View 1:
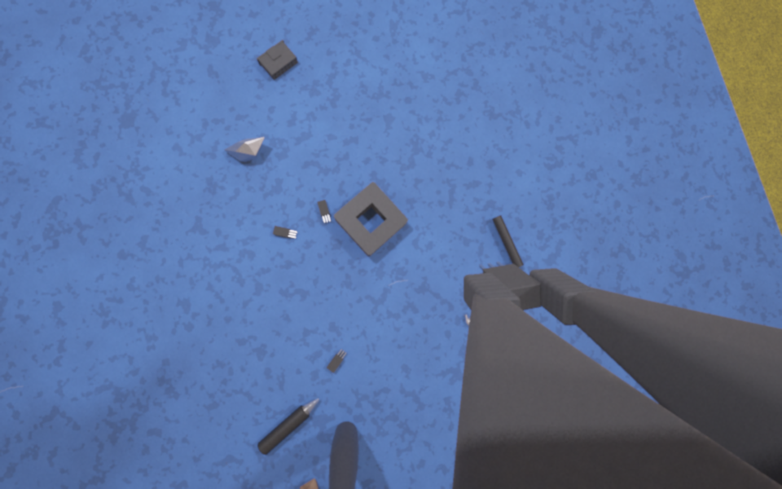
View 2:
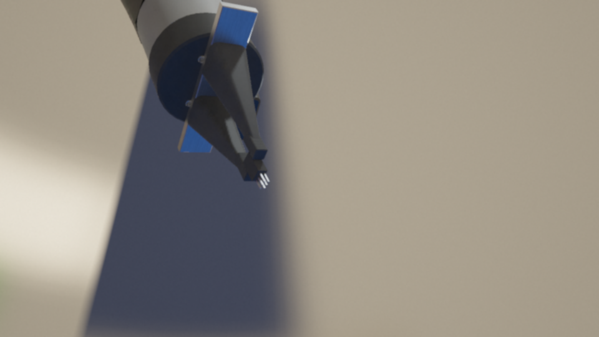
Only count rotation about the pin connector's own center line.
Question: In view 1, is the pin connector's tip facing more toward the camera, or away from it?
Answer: Away

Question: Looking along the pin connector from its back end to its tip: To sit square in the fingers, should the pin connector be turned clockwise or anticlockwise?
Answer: Clockwise

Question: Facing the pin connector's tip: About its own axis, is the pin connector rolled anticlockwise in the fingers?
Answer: No

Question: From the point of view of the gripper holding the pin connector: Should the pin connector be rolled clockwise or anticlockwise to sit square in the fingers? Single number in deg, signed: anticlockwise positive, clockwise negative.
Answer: -5
